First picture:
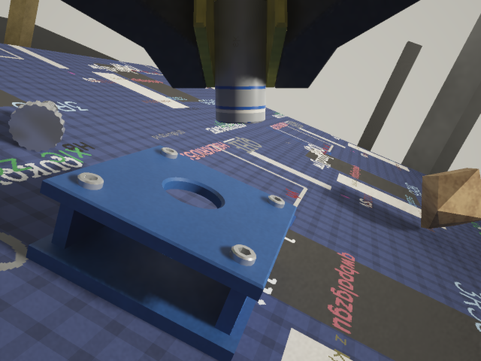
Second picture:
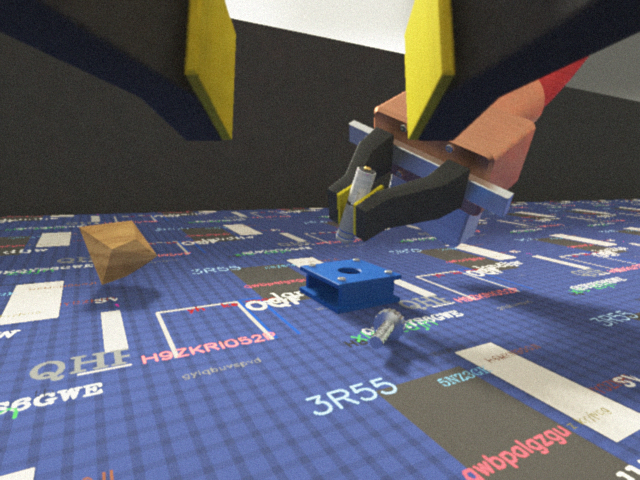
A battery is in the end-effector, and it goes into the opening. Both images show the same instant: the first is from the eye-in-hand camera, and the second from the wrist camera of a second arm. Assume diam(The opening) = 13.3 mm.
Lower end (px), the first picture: (240,121)
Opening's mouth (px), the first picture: (194,192)
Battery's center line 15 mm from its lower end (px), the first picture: (240,46)
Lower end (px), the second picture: (344,239)
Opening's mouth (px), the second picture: (349,270)
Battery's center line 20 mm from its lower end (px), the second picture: (354,209)
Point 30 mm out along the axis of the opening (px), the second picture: (352,220)
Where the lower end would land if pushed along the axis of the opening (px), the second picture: (342,269)
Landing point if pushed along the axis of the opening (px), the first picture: (212,196)
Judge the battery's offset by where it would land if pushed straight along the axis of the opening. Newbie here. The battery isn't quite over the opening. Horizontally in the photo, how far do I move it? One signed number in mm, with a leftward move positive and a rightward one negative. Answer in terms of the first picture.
+4 mm
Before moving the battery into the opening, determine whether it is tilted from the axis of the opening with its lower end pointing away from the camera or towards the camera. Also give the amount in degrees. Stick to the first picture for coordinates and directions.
3° towards
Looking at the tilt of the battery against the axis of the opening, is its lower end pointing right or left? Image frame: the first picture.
Right
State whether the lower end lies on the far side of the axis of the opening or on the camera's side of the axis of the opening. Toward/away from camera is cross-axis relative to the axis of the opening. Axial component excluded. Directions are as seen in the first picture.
Far side
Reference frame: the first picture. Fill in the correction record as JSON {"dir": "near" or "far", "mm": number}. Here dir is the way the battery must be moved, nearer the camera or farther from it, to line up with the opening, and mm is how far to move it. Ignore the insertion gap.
{"dir": "near", "mm": 2}
